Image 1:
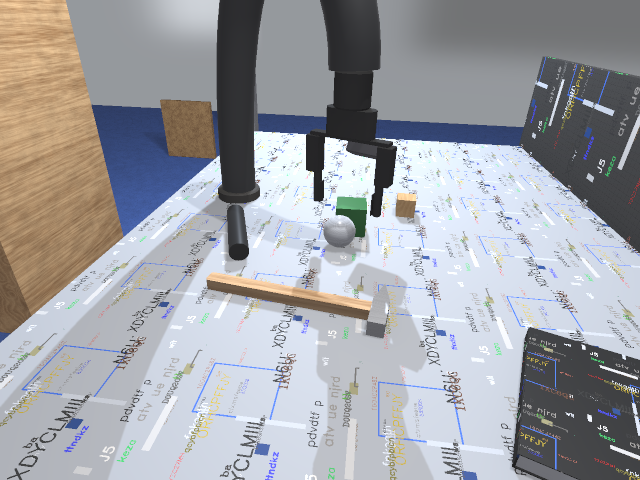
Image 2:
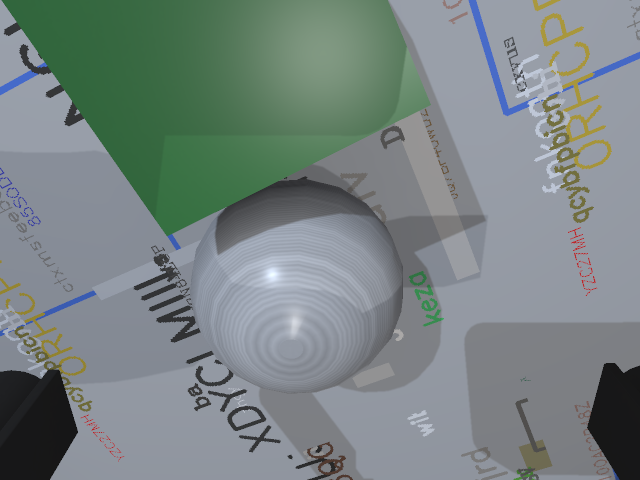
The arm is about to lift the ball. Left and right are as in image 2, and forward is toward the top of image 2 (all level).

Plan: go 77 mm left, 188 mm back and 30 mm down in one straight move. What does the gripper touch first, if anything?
Nothing
